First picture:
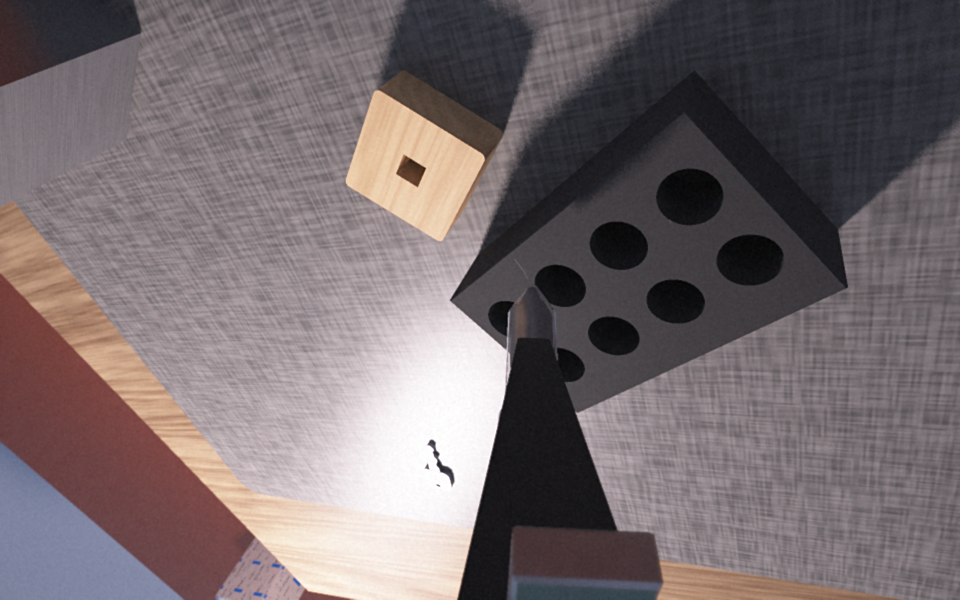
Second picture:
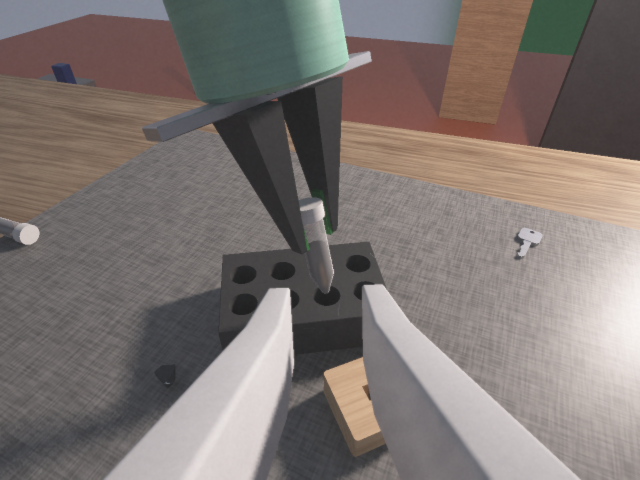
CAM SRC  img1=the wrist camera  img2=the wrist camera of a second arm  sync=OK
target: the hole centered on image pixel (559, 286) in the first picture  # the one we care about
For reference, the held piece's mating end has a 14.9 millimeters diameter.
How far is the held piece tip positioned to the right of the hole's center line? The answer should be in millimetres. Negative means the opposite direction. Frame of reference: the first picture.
-8
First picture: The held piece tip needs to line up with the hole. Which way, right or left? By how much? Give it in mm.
8 mm right
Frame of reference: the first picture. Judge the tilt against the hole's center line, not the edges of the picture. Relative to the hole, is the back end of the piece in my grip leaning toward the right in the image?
Yes
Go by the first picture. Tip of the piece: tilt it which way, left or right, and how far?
16° to the right
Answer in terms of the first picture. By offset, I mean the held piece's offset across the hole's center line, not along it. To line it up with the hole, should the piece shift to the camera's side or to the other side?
the other side
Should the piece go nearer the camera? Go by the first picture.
No
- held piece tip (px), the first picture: (532, 288)
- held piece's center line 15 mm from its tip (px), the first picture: (532, 319)
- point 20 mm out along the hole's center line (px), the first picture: (545, 322)
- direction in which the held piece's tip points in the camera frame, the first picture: [0.07, -0.66, 0.75]
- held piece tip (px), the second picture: (325, 292)
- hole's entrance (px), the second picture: (326, 295)
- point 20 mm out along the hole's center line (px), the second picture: (327, 274)
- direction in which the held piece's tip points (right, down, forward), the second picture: [0.18, 0.86, 0.47]
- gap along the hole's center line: 14 mm
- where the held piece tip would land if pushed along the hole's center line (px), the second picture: (325, 307)
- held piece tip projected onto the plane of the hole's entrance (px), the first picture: (543, 264)
